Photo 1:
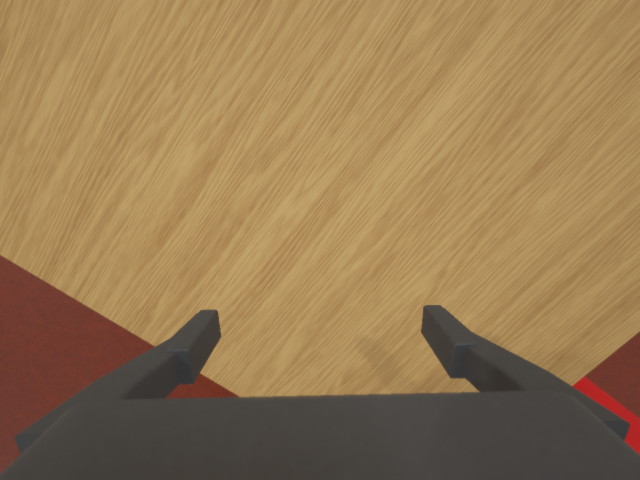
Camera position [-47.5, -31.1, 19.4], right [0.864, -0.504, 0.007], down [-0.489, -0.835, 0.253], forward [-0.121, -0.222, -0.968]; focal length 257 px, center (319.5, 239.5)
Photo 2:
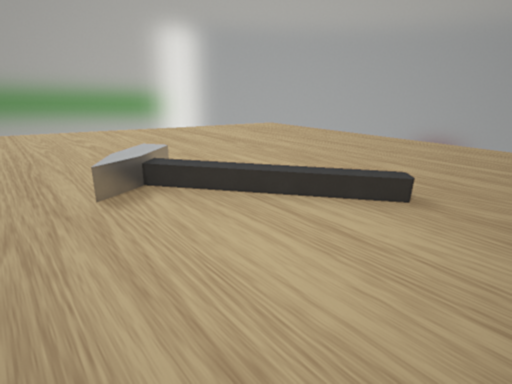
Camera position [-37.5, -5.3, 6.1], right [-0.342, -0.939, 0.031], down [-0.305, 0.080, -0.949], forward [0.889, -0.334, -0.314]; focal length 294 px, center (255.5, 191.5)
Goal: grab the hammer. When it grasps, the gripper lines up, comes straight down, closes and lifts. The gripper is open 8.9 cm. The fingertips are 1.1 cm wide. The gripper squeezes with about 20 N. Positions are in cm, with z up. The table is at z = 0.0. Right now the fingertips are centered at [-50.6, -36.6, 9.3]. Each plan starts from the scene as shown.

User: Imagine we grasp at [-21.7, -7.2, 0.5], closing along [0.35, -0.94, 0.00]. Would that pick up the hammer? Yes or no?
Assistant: No

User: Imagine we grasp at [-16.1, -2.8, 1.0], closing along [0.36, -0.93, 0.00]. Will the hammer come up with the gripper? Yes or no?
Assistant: Yes

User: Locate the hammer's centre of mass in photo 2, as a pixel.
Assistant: [153, 167]

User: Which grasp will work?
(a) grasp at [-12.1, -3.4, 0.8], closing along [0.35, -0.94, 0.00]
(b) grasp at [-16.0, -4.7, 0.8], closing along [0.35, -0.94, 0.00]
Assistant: (b)

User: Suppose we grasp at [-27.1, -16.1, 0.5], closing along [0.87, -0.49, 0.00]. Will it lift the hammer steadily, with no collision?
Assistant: No.

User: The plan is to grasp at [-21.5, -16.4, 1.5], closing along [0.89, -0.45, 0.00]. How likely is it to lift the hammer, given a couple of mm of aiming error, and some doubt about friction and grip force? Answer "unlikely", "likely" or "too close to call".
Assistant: too close to call

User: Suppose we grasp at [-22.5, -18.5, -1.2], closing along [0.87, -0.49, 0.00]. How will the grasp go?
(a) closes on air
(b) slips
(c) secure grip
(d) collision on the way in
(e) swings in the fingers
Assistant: d
